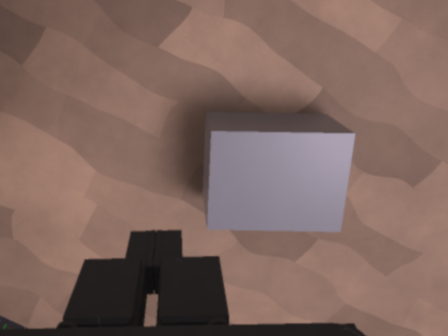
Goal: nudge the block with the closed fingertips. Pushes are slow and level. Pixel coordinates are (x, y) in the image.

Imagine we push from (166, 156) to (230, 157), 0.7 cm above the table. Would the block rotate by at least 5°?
No.
